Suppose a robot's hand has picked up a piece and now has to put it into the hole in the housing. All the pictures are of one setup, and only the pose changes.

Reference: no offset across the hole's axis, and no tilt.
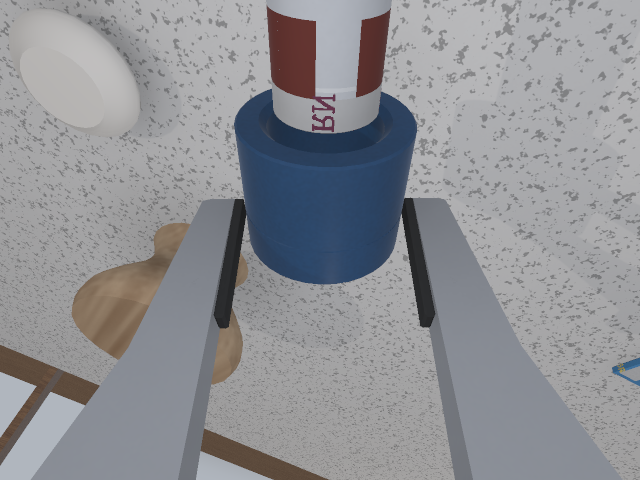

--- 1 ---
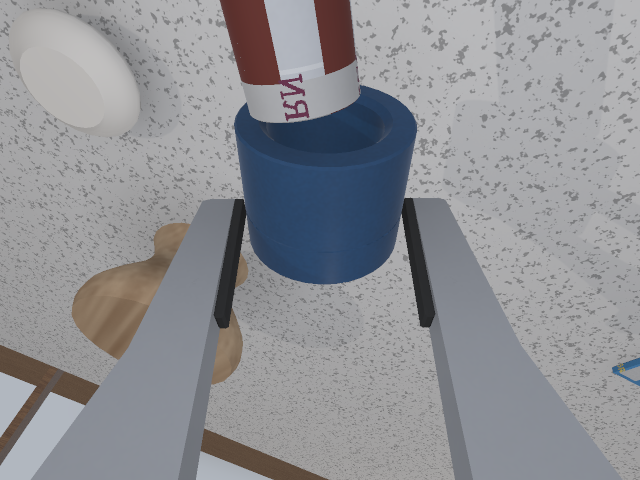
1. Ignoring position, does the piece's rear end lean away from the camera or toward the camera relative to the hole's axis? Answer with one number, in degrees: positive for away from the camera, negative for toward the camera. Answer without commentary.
8
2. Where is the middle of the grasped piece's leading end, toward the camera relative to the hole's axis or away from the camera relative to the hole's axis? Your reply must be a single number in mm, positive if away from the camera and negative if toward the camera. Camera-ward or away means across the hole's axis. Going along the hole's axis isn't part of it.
-4
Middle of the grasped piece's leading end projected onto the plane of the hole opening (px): (305, 127)

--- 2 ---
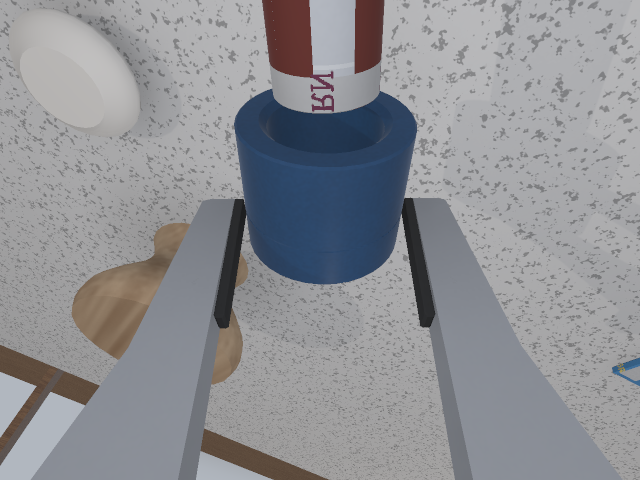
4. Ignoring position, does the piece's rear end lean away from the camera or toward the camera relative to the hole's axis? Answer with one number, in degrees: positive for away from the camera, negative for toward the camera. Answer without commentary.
2
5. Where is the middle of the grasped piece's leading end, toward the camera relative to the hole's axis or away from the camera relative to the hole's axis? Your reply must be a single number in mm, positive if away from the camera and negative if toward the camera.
1
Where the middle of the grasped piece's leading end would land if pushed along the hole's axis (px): (325, 114)

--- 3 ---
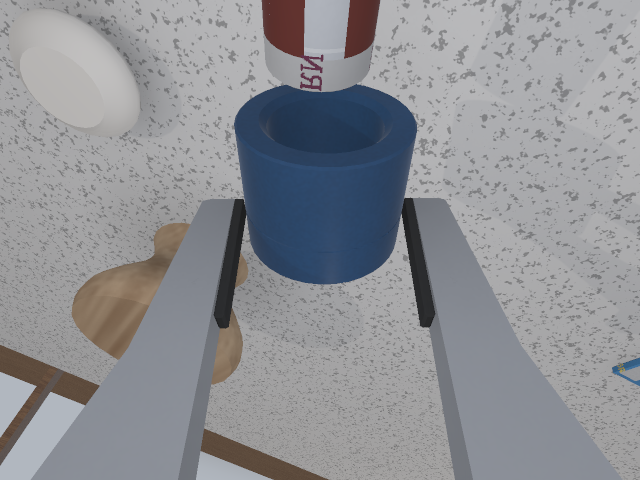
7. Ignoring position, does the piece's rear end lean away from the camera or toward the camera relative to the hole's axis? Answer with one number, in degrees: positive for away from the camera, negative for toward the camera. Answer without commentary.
-10
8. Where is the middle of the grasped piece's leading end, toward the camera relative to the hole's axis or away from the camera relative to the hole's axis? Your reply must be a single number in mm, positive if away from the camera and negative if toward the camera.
6
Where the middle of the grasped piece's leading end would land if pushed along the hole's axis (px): (317, 102)
